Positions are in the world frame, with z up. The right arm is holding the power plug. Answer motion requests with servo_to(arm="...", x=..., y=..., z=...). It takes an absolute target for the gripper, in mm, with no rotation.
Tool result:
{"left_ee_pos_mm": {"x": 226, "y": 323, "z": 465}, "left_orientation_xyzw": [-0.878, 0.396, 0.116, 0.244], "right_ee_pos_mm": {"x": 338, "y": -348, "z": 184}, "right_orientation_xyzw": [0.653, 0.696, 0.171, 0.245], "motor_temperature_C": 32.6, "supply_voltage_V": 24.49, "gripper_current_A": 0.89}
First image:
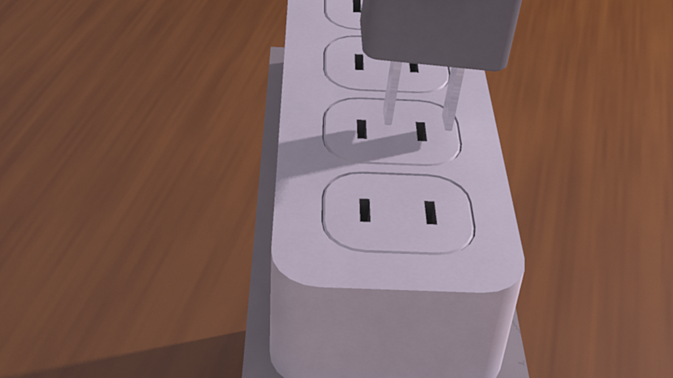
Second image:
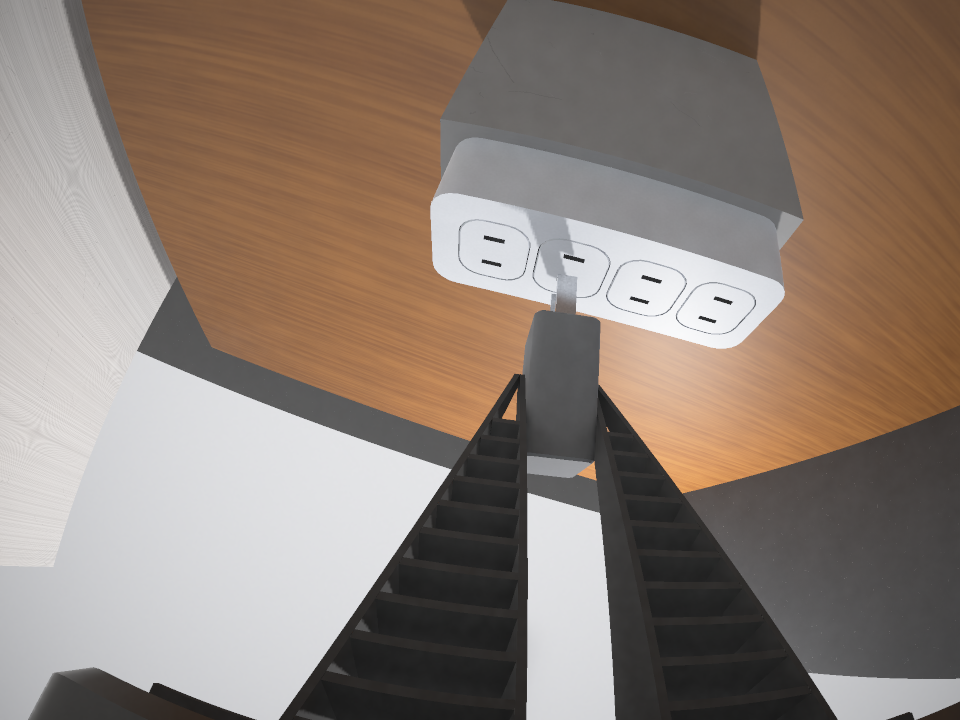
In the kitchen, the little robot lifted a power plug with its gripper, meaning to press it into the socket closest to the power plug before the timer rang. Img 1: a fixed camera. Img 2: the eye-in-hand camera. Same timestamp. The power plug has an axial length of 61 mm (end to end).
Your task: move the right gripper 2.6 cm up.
servo_to(arm="right", x=338, y=-348, z=210)

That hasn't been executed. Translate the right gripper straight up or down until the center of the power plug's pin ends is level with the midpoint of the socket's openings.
servo_to(arm="right", x=338, y=-348, z=181)
